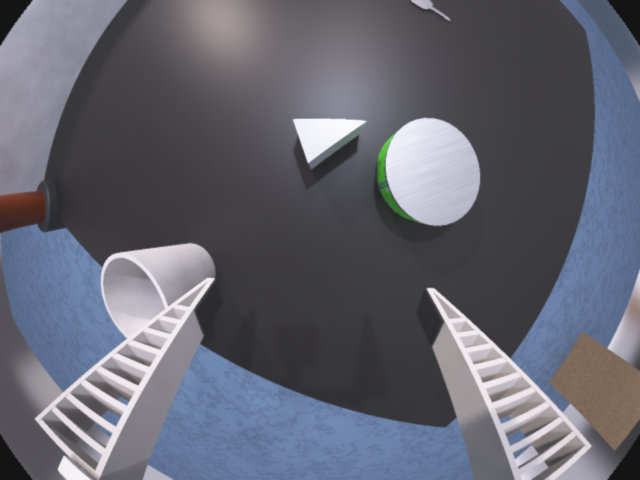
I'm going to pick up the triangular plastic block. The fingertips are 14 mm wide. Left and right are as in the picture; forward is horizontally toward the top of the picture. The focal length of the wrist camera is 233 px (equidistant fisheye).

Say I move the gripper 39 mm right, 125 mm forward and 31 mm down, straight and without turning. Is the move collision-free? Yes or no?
Yes

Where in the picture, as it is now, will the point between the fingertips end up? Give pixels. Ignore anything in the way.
(387, 65)

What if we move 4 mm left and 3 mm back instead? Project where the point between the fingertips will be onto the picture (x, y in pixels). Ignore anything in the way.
(311, 305)

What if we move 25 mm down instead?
(320, 280)

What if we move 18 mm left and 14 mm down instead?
(283, 287)

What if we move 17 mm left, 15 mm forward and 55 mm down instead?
(295, 242)
